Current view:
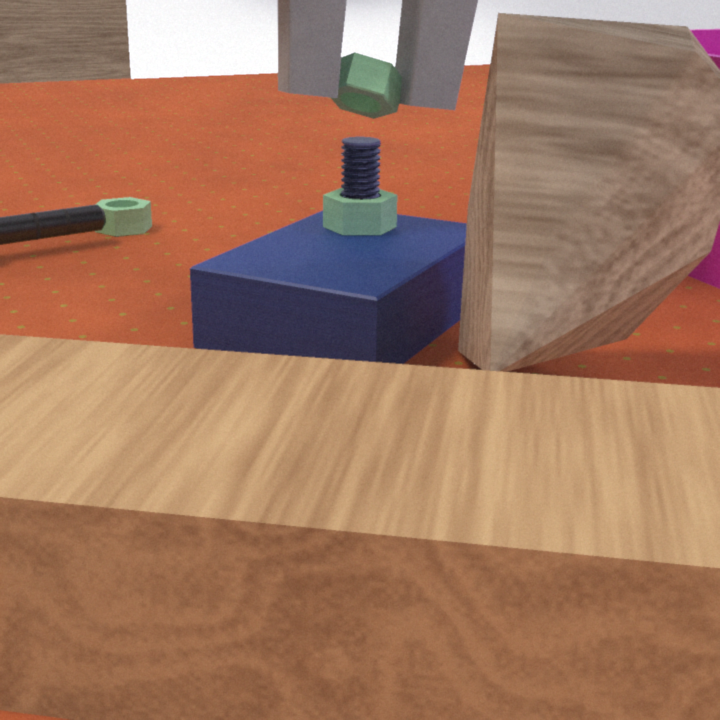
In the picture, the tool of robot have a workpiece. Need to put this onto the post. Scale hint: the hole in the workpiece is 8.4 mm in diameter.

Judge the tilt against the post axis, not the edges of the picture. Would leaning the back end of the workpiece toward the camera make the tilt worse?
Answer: No

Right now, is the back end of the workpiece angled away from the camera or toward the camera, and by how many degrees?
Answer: Away from the camera, 31.4 degrees

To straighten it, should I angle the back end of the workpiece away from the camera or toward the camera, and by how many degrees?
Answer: Toward the camera, 31.4 degrees

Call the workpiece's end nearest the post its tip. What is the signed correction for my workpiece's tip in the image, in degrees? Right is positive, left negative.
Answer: 13.5°

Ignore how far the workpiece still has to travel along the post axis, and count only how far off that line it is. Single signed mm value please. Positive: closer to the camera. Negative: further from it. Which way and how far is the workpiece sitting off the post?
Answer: -2.6
